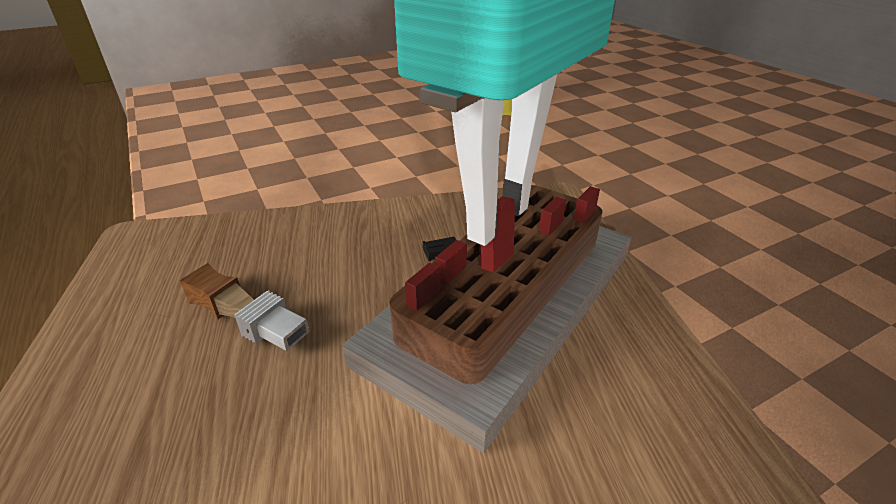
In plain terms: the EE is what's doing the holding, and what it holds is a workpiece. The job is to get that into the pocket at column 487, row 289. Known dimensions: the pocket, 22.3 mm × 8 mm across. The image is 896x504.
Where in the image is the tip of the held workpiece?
(498, 261)
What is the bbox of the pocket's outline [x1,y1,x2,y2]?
[471, 276, 503, 302]
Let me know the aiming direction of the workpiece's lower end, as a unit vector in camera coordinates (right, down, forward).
[0.06, 0.86, 0.50]
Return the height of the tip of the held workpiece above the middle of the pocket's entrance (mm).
24.2 mm
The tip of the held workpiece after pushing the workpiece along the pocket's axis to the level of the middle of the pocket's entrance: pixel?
(495, 295)
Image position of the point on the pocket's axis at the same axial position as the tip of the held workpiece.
(489, 255)
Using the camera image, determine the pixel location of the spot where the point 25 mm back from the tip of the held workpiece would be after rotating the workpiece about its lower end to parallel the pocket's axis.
(501, 223)
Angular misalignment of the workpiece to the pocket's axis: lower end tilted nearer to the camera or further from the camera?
Nearer
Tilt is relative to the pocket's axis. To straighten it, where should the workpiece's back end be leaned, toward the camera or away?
It should be leaned toward the camera.
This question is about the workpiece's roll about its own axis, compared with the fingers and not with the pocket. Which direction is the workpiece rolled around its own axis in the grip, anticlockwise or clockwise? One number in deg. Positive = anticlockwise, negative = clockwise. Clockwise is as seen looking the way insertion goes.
0
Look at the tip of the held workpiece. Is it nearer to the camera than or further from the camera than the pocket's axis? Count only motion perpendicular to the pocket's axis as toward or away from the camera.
Nearer
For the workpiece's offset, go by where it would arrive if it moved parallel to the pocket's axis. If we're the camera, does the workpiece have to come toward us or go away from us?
away from us
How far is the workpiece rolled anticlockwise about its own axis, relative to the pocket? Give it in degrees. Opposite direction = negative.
0
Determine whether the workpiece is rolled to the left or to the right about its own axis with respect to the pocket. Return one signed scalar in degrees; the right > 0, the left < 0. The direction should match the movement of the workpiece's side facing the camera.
0
